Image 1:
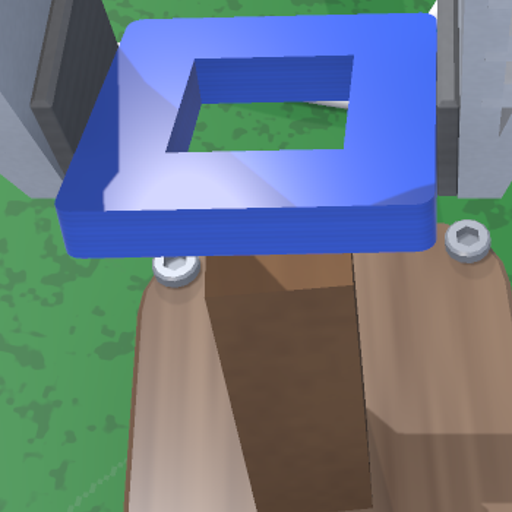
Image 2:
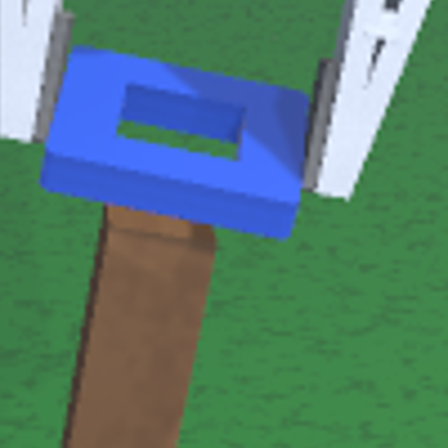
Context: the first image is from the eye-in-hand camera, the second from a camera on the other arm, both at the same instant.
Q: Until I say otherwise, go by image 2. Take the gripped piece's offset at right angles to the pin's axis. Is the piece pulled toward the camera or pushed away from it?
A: pulled
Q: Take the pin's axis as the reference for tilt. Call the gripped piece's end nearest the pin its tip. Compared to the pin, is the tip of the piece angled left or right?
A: Left.
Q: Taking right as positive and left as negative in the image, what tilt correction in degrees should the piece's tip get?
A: 1.8°
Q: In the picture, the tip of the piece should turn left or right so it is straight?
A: right
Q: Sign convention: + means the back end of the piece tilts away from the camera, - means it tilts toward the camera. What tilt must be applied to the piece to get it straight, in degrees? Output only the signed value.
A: +14.0
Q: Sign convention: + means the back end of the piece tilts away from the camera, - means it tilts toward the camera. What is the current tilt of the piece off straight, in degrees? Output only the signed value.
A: -14.0
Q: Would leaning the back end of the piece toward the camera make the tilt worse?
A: Yes
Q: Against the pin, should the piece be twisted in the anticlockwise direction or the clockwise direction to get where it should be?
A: anticlockwise
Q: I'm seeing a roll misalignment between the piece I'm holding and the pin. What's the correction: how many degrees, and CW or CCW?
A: 5.7° CCW
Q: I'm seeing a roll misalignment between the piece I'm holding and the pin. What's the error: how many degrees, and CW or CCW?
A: 5.7° CW
